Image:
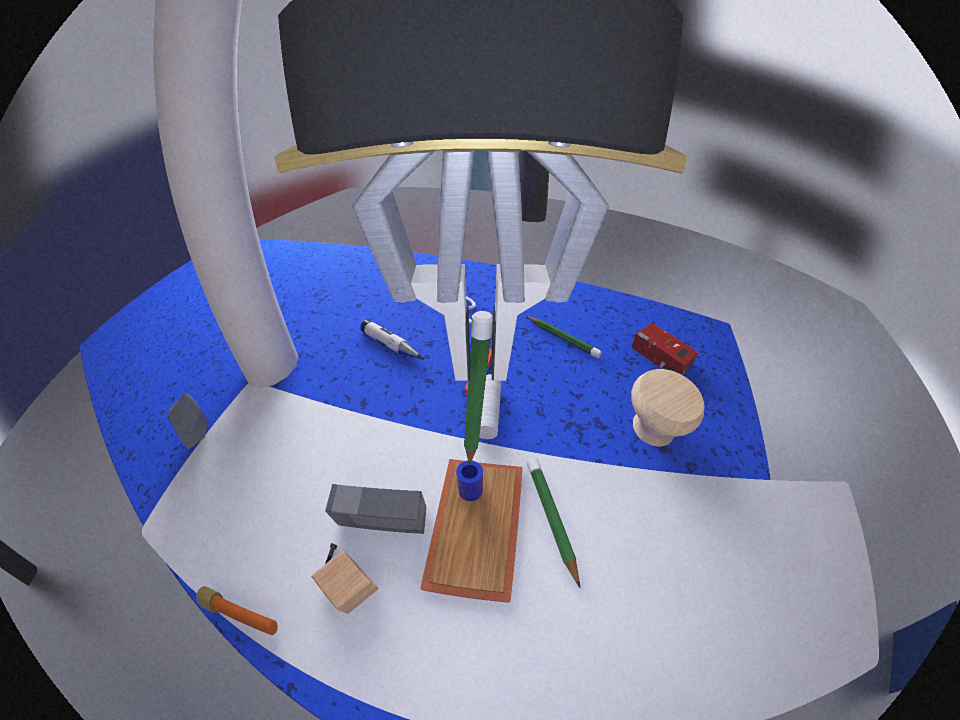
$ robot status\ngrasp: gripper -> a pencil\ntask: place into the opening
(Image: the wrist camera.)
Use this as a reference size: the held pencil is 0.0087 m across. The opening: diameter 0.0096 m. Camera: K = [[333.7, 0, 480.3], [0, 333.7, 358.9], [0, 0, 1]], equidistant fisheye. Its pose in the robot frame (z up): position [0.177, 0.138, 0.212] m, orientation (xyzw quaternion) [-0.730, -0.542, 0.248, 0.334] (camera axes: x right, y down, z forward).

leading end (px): (469, 464)

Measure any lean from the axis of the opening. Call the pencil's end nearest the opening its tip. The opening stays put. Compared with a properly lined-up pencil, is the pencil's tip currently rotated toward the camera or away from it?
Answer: The tip is rotated 4° toward the camera.

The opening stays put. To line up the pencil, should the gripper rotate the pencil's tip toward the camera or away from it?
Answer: Rotate the tip 4° away from the camera.
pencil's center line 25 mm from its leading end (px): (471, 437)
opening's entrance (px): (469, 471)
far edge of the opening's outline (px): (469, 464)
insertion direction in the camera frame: [0.00, 0.76, 0.65]
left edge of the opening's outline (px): (461, 471)

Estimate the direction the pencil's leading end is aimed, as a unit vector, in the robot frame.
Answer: [0.05, -0.10, -0.99]

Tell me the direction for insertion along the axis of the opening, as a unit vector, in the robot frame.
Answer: [0.00, 0.00, -1.00]
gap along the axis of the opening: 8.0 mm
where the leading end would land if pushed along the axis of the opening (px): (469, 471)

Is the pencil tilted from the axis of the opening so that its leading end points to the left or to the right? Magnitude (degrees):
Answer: 5° left

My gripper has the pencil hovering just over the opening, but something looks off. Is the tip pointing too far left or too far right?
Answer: Too far left.

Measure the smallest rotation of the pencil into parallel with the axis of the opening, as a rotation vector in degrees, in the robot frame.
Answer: [6, 3, 0]
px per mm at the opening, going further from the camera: 1.4
